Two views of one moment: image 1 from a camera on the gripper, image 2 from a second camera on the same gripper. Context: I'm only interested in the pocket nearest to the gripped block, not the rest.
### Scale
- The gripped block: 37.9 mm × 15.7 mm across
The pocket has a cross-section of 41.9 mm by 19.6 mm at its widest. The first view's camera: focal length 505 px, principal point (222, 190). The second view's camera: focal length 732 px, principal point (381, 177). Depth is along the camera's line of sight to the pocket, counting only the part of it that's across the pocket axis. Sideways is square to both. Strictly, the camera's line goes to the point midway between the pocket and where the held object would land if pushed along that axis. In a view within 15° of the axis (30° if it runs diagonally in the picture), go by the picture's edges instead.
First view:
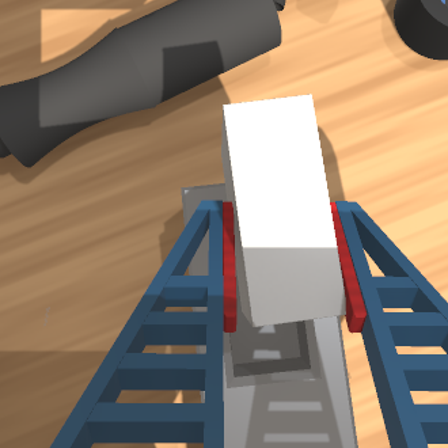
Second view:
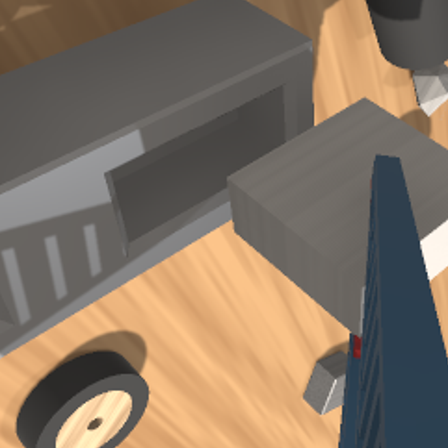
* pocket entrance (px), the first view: (263, 289)
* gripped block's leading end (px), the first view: (263, 227)
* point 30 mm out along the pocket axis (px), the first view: (273, 294)
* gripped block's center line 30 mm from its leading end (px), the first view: (278, 211)
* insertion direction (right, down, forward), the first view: [0.01, 0.16, 0.99]
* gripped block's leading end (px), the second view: (301, 162)
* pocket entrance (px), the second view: (214, 166)
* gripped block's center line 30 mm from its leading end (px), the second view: (403, 237)
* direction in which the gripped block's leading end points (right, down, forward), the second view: [-0.72, -0.50, 0.48]
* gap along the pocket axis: 10 mm
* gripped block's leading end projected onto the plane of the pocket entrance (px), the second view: (270, 140)
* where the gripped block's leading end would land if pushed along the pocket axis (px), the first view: (260, 230)

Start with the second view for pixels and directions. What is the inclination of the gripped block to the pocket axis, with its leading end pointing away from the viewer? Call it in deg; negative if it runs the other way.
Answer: -1

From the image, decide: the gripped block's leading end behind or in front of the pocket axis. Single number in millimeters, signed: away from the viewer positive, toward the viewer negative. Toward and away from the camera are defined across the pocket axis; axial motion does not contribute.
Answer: 9

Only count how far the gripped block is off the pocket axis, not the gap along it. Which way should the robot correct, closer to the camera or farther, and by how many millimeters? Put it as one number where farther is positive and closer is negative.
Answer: -9 mm

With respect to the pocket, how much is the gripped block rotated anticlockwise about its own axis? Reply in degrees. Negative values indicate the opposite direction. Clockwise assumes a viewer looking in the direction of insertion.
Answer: 1

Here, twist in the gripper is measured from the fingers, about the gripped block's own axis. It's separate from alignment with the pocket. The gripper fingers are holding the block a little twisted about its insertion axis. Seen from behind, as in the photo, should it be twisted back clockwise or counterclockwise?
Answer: Clockwise

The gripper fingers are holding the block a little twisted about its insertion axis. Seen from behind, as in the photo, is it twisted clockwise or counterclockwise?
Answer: Counterclockwise

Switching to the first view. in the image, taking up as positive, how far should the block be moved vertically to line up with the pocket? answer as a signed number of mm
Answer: -15 mm
